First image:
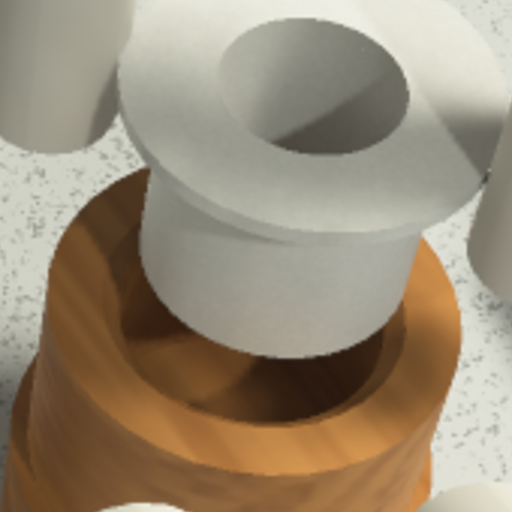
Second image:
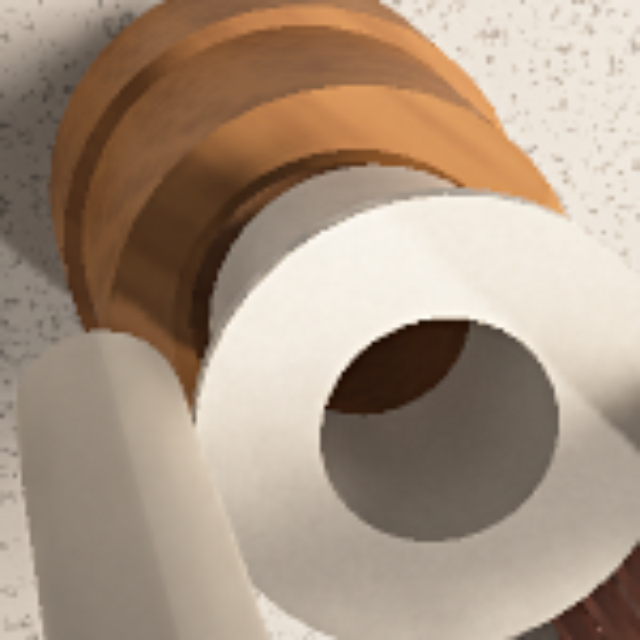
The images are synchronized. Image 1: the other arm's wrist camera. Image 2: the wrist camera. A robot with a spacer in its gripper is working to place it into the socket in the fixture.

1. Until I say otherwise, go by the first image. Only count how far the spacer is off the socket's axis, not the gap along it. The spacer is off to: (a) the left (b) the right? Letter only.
b

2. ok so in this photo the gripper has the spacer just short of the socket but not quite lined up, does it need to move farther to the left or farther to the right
farther to the left

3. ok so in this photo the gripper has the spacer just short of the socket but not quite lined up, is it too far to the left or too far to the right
too far to the right

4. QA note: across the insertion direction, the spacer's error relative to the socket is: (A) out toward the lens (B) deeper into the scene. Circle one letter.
B

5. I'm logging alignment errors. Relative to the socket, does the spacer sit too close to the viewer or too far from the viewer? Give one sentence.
It sits too far from the viewer.
